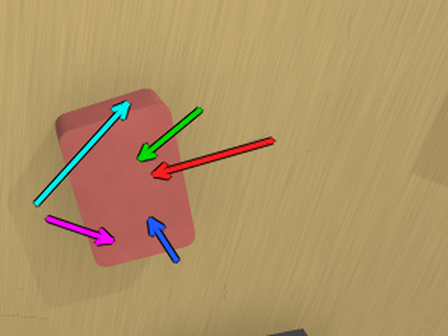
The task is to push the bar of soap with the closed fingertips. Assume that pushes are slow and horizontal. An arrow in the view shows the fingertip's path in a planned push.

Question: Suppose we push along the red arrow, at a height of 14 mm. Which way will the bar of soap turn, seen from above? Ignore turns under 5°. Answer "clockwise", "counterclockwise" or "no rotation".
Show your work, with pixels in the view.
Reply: The push goes from [271, 140] to [155, 174].
In the view, it goes mostly left.
The center of mass is at [125, 181].
The push's line passes through the center of mass.
Pushing left, through the center of mass, slides it with almost no turn.
Answer: no rotation
